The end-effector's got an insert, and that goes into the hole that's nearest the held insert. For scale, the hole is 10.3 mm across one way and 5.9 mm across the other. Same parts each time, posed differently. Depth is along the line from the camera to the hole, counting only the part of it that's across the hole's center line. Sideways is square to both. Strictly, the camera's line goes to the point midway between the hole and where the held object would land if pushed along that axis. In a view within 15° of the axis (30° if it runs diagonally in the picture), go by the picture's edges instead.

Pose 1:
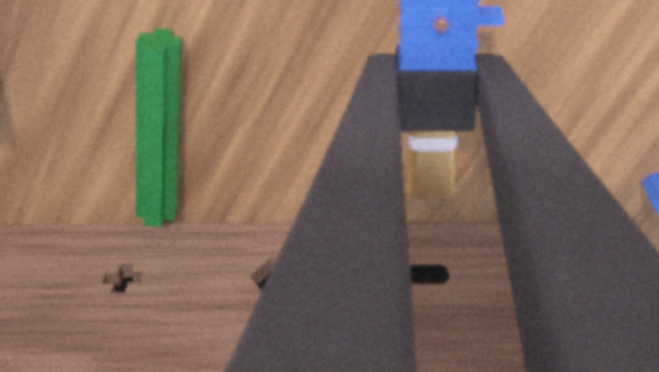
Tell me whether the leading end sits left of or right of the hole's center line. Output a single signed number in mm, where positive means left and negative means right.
0.0
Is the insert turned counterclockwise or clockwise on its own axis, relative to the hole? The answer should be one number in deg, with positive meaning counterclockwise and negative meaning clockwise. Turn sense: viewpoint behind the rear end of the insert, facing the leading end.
0
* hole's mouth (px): (426, 274)
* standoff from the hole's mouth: 24.4 mm

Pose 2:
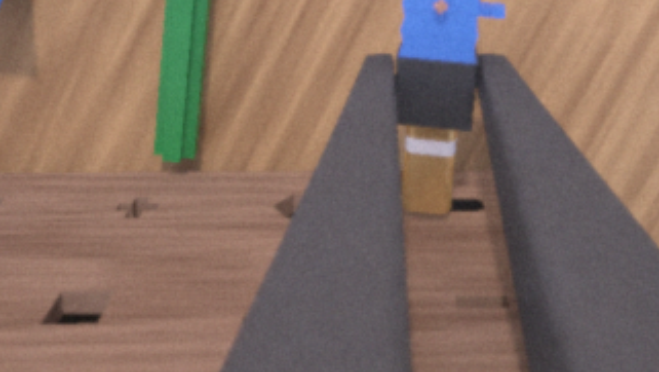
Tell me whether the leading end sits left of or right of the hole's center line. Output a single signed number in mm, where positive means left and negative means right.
+7.1
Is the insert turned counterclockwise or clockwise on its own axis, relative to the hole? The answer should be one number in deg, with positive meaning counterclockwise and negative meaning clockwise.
-8
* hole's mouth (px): (459, 204)
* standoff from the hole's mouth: 2.8 mm

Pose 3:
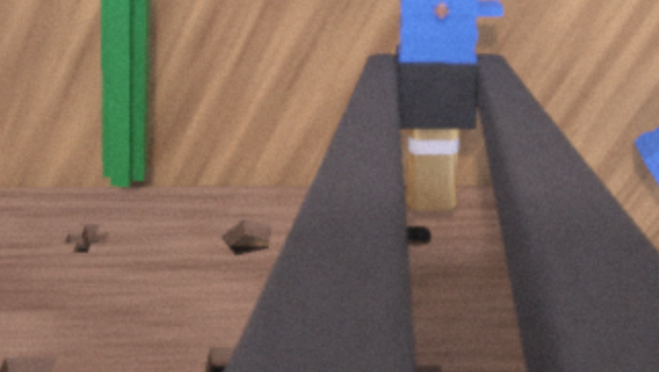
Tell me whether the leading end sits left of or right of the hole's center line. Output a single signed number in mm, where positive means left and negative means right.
-4.8
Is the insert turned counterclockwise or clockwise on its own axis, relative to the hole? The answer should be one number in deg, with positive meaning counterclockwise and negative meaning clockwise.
0
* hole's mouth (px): (407, 235)
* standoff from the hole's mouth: 10.5 mm

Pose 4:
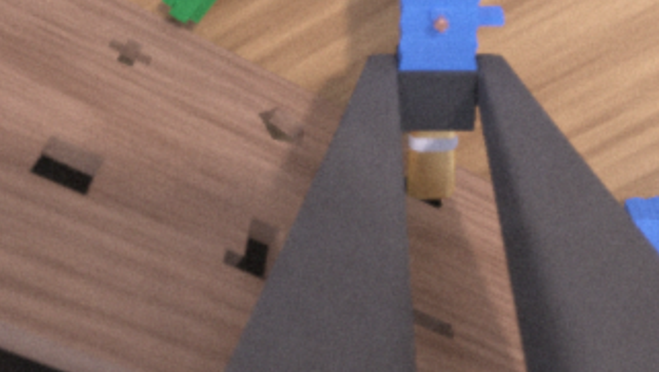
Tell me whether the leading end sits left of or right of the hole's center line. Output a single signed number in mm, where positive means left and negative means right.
-1.1
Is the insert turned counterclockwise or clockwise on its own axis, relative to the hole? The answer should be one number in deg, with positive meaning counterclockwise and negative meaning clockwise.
+1
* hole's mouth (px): (422, 192)
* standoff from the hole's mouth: 2.6 mm

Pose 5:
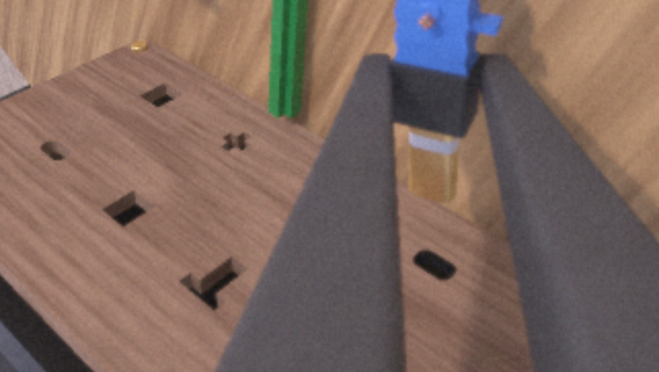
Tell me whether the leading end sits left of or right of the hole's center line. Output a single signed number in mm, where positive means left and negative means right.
+1.2
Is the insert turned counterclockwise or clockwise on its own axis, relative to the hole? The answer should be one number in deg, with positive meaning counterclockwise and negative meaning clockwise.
+18
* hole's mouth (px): (434, 264)
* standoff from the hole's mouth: 22.3 mm

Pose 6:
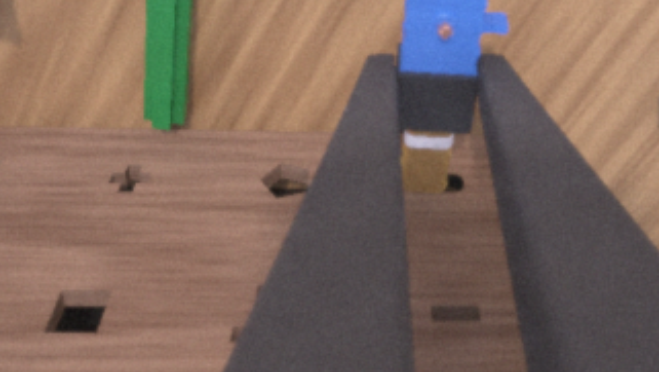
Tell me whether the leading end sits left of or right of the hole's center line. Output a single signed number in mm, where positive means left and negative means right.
+4.0
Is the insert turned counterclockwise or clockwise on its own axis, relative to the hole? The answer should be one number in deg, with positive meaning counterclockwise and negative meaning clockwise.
-2
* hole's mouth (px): (440, 182)
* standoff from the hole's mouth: 3.0 mm

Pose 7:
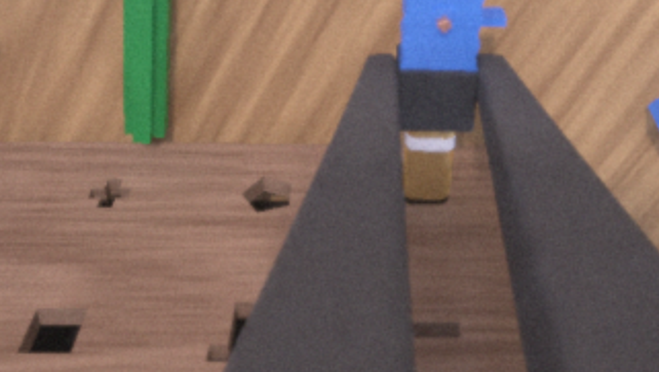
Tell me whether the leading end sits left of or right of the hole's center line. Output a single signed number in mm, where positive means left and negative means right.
-0.2
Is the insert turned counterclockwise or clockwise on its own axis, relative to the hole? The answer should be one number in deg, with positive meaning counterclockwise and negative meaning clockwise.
0
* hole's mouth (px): (424, 194)
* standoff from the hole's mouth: 4.2 mm

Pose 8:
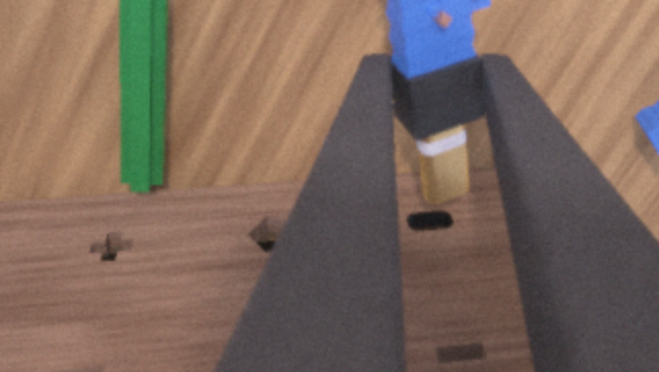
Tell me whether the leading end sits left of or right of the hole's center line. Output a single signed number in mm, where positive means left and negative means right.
-3.2
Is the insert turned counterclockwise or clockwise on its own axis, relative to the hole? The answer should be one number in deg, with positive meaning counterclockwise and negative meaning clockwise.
+17
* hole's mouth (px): (429, 220)
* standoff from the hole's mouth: 10.6 mm
